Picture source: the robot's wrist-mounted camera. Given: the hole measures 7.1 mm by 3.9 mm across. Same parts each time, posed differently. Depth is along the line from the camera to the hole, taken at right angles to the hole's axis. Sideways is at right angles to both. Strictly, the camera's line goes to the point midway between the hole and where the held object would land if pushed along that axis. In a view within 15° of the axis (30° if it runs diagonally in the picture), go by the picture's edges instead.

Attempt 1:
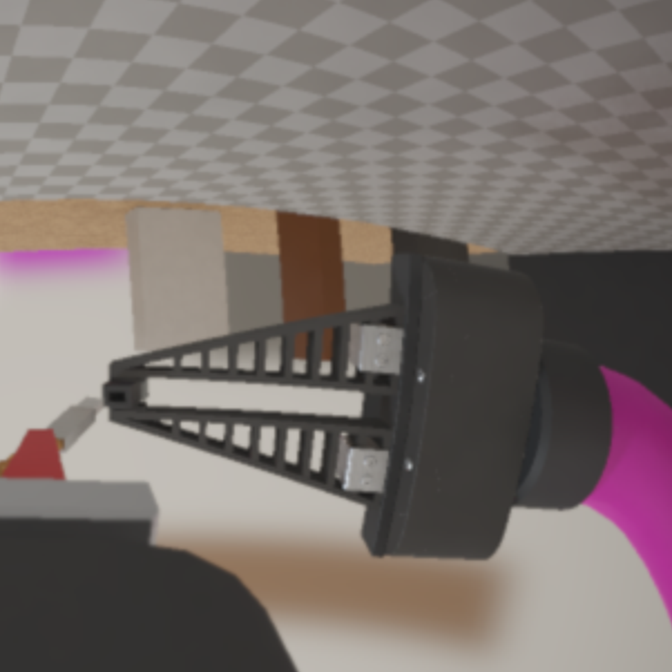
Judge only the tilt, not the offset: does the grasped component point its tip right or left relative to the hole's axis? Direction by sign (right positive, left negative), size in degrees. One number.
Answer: -1
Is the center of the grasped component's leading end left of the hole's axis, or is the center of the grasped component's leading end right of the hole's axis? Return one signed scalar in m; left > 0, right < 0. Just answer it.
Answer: 0.004
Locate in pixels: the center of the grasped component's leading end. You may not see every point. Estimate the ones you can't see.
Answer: x=95, y=402

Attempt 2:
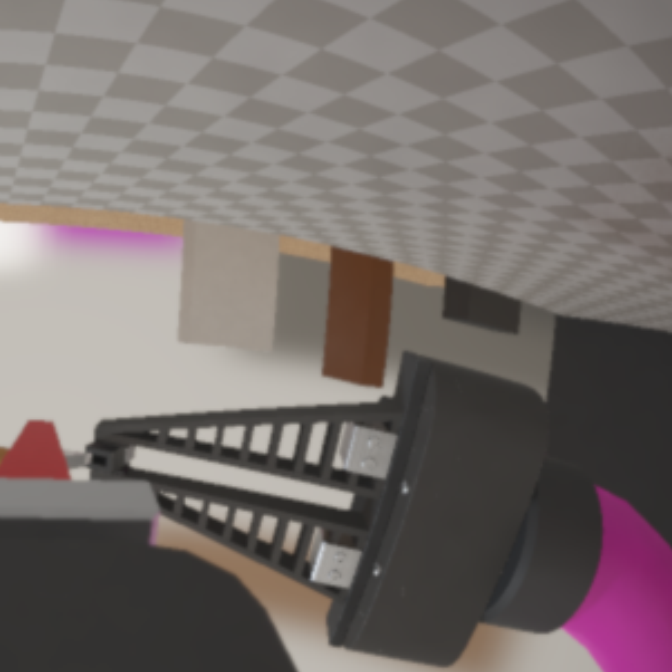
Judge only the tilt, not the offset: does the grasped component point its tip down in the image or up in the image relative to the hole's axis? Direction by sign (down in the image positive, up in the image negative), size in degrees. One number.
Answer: 6
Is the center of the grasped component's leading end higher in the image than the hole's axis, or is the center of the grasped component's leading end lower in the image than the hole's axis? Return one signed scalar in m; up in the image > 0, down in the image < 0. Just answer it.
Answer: 0.004
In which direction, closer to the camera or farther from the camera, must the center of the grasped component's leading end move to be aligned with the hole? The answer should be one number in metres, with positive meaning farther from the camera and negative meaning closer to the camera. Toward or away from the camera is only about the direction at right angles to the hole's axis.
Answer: -0.001
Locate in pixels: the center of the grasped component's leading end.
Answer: x=82, y=456

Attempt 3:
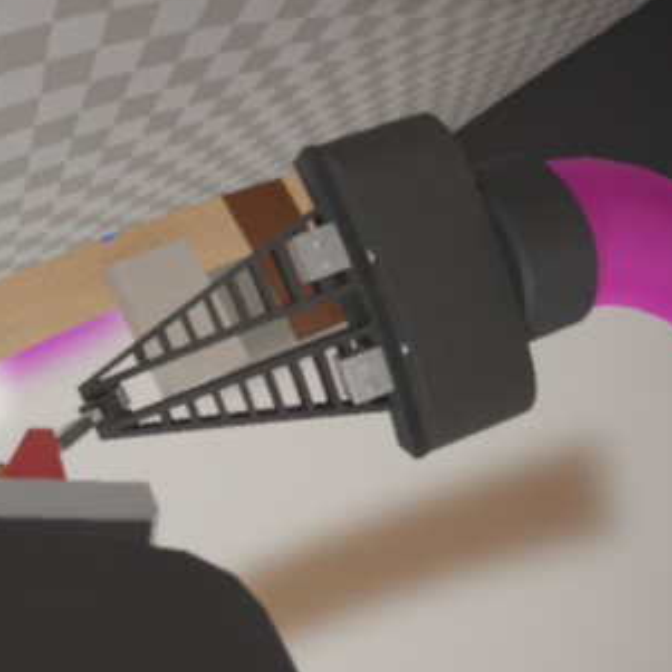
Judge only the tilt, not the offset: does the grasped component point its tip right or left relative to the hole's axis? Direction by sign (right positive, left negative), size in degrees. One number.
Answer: 0
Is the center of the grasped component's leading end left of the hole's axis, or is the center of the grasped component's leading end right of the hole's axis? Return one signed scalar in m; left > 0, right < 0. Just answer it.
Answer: 0.000
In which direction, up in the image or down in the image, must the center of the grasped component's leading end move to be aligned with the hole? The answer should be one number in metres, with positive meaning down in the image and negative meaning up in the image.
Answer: 0.000
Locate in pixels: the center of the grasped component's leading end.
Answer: x=93, y=415

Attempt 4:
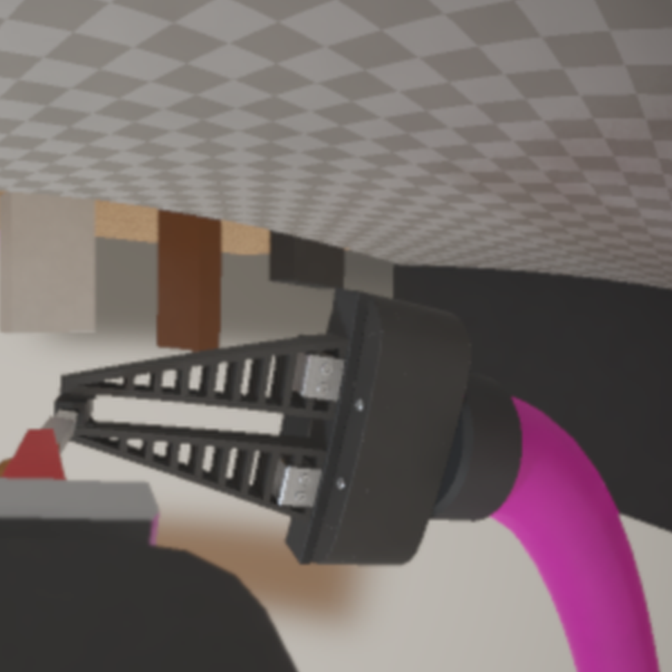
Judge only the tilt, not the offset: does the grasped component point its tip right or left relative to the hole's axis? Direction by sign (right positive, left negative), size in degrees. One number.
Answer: 0
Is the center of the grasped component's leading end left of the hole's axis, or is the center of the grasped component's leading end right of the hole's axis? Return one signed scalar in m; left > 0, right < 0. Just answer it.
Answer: 0.000
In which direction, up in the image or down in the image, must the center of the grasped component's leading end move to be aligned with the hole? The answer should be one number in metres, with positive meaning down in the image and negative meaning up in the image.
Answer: 0.000
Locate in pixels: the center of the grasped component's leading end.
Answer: x=68, y=415
